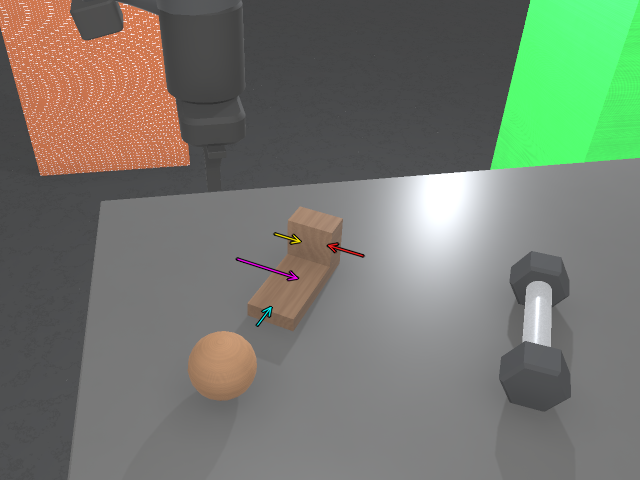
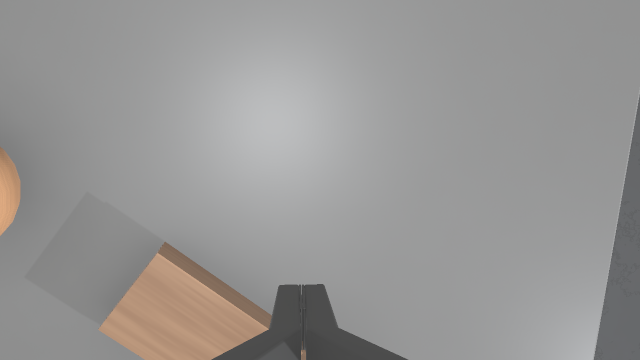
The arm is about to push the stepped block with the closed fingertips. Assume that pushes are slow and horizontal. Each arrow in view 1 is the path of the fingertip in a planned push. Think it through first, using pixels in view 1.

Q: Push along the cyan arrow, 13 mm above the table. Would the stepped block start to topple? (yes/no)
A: Center of mass: (304, 263)
Path: (257, 325) to (270, 307)
The push is 13 mm up, and the edge of the base is 40 mm past the center of mass.
Tipping takes table friction over about 3.1, and most tables have less.
Answer: no
